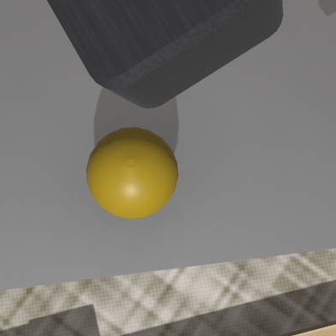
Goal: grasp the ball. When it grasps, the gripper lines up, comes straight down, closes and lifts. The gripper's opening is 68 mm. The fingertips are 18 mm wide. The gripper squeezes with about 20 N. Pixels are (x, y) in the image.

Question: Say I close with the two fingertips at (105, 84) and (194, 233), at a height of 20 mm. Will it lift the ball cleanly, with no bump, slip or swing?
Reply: Yes.
